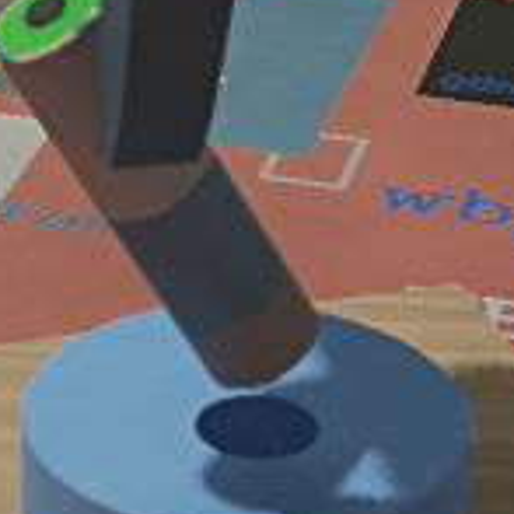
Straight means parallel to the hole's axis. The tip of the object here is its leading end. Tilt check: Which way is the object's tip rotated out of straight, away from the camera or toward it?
The tip is rotated 11.6° away from the camera.

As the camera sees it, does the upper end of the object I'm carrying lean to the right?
No

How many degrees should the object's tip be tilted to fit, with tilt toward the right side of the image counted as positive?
-28.8°
